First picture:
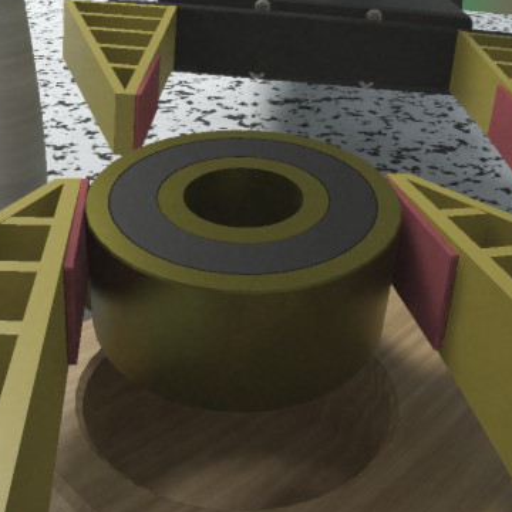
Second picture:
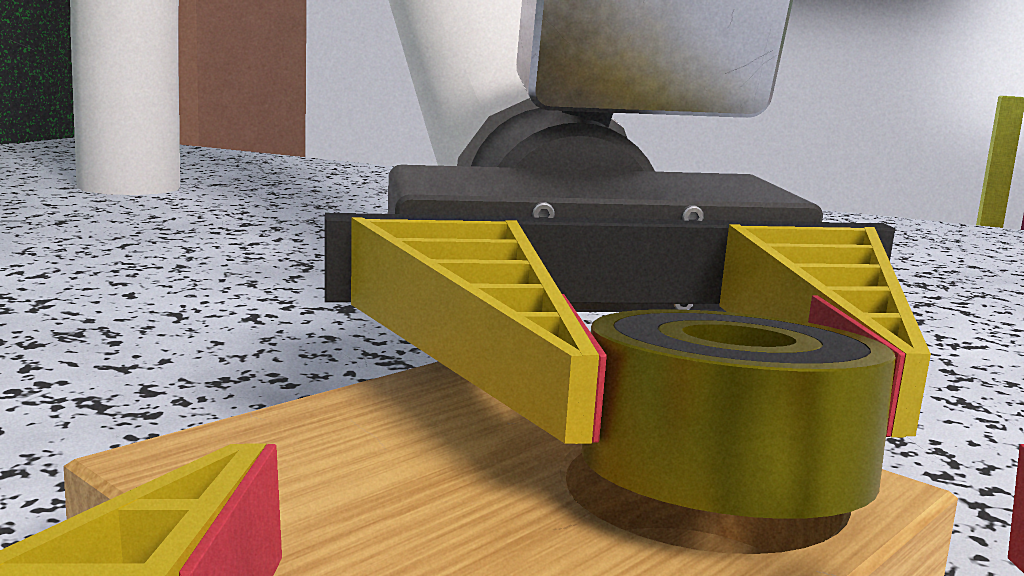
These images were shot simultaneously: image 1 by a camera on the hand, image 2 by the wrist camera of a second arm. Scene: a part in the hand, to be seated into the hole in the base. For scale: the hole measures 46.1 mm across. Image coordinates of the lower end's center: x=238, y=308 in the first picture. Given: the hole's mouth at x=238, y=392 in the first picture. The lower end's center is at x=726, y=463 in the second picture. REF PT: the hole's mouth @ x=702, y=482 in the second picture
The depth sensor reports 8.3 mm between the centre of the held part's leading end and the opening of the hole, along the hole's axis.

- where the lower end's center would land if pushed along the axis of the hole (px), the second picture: x=720, y=512
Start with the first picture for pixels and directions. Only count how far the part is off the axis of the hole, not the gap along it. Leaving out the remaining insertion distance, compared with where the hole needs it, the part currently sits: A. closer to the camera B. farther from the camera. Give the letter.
B
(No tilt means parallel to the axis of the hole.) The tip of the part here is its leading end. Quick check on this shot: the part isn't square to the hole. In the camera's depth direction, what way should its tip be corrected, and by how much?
Toward the camera, 6°
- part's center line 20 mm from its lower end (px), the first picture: x=243, y=198
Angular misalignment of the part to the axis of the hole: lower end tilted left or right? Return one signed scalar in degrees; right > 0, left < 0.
0
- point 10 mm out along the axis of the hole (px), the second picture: x=708, y=426
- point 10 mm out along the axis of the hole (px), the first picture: x=242, y=339
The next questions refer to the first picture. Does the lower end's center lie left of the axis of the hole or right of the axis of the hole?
left
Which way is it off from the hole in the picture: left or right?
Left
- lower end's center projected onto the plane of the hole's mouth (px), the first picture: x=235, y=350
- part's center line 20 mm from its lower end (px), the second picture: x=738, y=338
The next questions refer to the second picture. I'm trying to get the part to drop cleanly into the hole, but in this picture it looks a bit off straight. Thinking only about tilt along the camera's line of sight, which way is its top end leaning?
Away from the camera
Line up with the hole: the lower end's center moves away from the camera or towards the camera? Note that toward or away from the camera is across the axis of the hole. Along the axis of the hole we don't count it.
away
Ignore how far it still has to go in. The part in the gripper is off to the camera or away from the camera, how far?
To the camera, 10.3 mm.
